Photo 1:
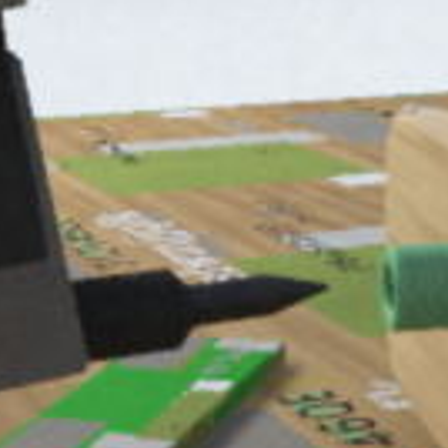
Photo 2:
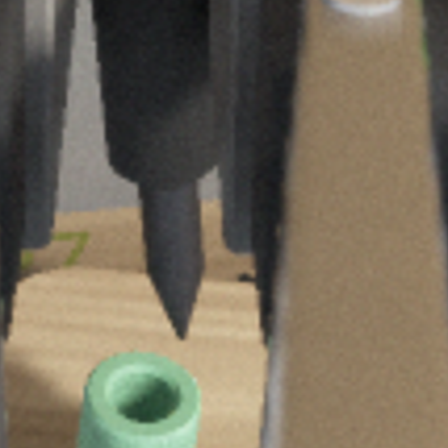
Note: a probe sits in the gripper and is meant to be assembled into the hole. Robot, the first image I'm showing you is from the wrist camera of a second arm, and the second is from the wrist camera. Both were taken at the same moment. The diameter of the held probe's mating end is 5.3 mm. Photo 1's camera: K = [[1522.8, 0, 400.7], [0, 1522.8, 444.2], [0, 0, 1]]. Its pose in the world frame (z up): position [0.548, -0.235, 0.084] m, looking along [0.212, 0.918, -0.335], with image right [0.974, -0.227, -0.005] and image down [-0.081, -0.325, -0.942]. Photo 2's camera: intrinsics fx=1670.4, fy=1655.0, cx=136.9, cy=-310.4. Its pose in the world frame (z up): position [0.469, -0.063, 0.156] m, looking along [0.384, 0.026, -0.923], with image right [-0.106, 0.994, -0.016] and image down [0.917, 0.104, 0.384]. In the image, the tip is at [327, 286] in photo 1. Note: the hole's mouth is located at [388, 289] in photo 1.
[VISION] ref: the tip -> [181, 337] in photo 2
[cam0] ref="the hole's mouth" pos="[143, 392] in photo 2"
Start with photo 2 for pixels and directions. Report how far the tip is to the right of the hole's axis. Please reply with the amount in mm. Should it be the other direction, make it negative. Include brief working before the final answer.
Tip at [181, 337], hole at [143, 392]
Gap along the axis ≈ 7.3 mm
Pushed straight in, it lands at [172, 396]
Its miss has a component of 29.6 px to the right
Scale that way ≈ 10.84 px/mm
Offset = 29.6 / 10.84 = 2.7 mm
So: 2.7

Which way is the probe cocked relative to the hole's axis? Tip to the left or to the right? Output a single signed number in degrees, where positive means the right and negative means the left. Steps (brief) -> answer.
Tip at [181, 337]
30 mm back along its center line: [156, 57]
If it were straight, that would be at [223, 65]
The difference has a component of 67.0 px to the left
At about 11.9 px/mm, that's 67.0 / 11.9 = 5.6 mm
Its back end leans asin(5.6 / 30) = 11° that way, so its tip points to the right
So: 11
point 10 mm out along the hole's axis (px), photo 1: [310, 294]
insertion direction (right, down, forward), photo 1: [0.97, -0.08, 0.21]
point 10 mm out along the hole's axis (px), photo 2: [155, 309]
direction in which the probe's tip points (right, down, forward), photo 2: [0.08, 0.93, 0.35]
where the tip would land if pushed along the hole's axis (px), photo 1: [383, 283]

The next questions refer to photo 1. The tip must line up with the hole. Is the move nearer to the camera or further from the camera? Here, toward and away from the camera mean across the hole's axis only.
nearer

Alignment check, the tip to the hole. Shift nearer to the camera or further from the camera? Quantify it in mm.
2.6 mm nearer

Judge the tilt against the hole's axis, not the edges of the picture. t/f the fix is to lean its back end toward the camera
false

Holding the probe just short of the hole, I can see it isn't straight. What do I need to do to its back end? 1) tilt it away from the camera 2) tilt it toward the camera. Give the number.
1
